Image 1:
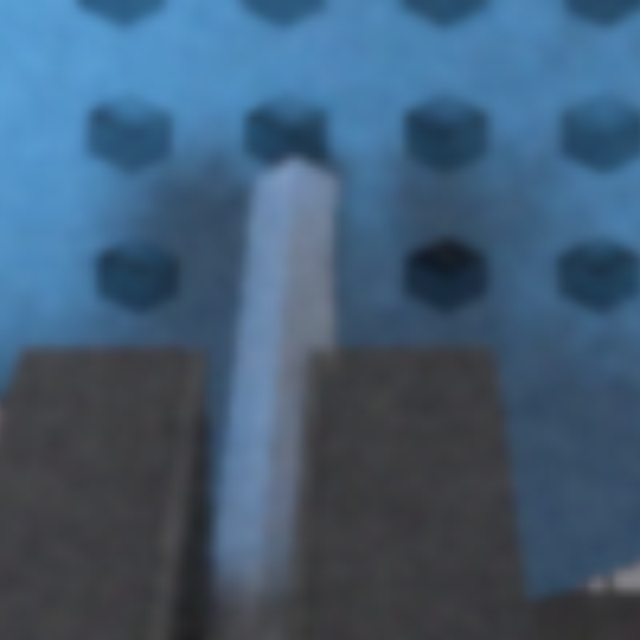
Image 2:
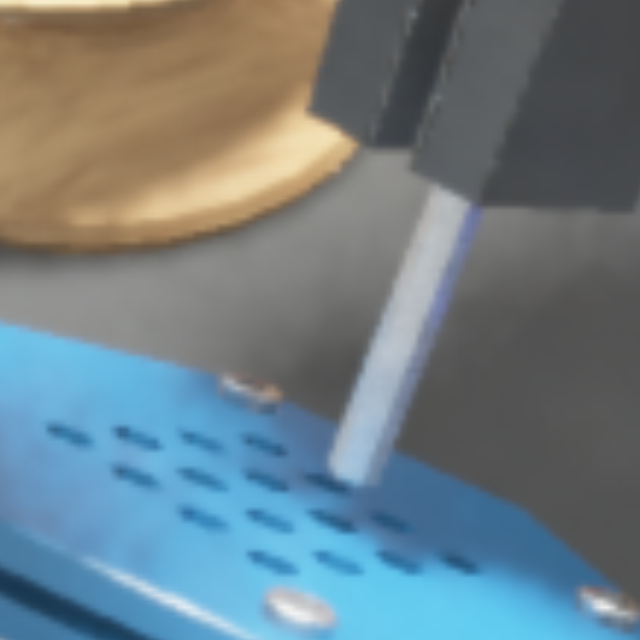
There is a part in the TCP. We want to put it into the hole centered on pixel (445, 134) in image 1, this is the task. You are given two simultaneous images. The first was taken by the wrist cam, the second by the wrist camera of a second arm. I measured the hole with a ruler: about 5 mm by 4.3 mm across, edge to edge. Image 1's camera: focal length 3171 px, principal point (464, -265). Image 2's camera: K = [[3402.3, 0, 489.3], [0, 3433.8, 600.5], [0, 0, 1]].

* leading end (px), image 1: (296, 195)
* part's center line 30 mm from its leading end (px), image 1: (261, 608)
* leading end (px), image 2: (351, 477)
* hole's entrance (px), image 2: (266, 481)
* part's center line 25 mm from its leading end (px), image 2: (457, 201)
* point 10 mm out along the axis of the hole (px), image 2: (307, 374)
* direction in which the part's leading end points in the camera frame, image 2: [-0.36, 0.89, 0.27]
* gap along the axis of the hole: 0.38 cm
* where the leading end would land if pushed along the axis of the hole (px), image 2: (334, 519)
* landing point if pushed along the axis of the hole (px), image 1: (300, 151)

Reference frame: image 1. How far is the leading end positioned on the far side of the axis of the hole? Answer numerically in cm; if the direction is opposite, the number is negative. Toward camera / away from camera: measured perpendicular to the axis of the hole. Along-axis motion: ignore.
0.14

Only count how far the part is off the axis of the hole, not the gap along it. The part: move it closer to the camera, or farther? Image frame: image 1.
Closer
